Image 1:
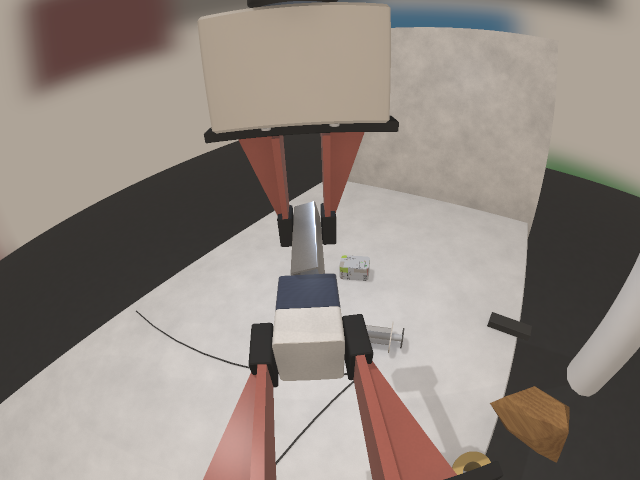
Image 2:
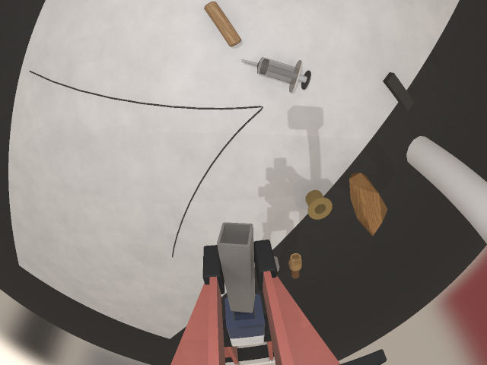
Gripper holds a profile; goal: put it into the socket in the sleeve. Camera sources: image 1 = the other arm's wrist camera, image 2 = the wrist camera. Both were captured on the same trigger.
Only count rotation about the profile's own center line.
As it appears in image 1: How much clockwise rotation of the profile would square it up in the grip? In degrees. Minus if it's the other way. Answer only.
13
